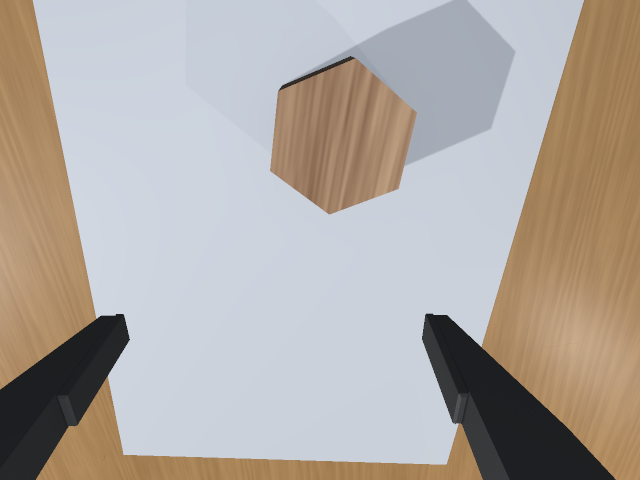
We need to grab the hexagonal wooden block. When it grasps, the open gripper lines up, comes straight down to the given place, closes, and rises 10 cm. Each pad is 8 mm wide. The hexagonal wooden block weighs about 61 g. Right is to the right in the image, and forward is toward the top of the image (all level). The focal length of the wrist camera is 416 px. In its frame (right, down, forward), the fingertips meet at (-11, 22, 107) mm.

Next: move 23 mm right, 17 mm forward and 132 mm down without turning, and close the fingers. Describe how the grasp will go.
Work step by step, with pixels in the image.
Open fingertips: (266, 144) and (410, 145)
Their height above the table: 7 mm
Way in: clear.
The fingers overlap it by 22 mm from their tips.
Width at the pads: 65 mm
Once gripped, the pads press on it about 5° from head-on.
Weight: about 61 g
Center of mass: (339, 136), 6 mm horizontally from the middle of where it's gripped
The pads can hold that.
Answer: It's held firmly, and lifts cleanly.

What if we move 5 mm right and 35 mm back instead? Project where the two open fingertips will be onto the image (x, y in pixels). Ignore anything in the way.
(167, 423) and (426, 421)

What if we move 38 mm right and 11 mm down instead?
(278, 301) and (546, 301)
